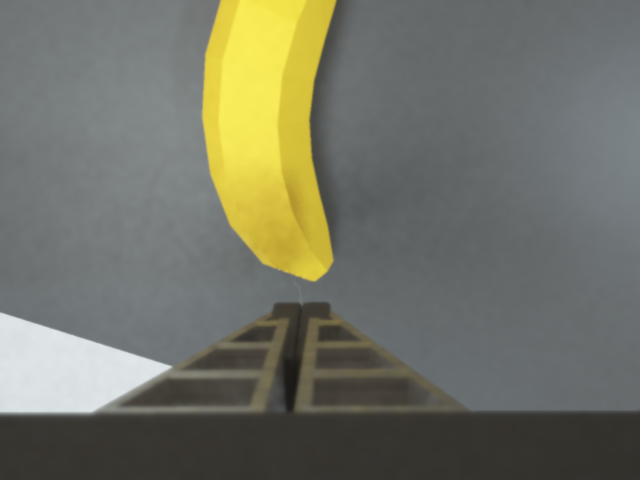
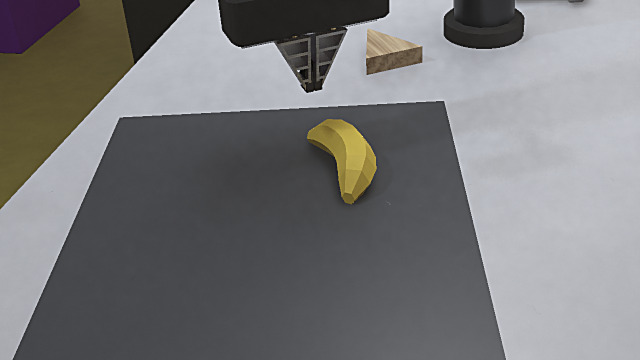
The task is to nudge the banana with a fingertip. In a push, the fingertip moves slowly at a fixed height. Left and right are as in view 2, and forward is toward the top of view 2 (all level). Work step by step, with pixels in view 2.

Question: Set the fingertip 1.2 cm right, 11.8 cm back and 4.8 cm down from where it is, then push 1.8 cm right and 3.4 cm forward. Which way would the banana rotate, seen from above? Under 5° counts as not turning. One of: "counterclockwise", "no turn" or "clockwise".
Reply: Center of mass: (346, 152)
Path: (329, 206) to (350, 182)
Looking along the push, its line passes 1.9 cm right of the center of mass.
Pushing on the right turns it counterclockwise.
Answer: counterclockwise
